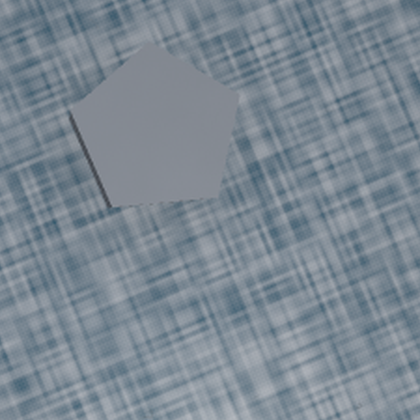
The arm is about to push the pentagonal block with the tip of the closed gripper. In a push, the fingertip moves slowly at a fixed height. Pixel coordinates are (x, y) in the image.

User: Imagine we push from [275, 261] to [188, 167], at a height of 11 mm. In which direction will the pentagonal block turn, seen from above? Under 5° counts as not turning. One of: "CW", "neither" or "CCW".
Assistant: neither
